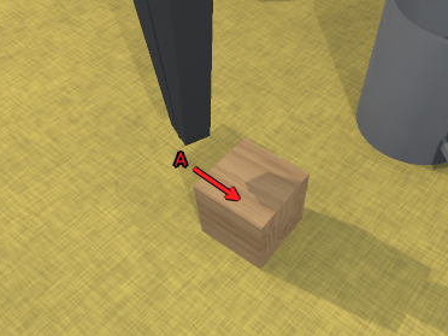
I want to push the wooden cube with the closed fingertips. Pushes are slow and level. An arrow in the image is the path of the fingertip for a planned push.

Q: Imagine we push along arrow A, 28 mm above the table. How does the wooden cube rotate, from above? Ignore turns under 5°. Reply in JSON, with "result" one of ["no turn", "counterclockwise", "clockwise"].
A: {"result": "counterclockwise"}
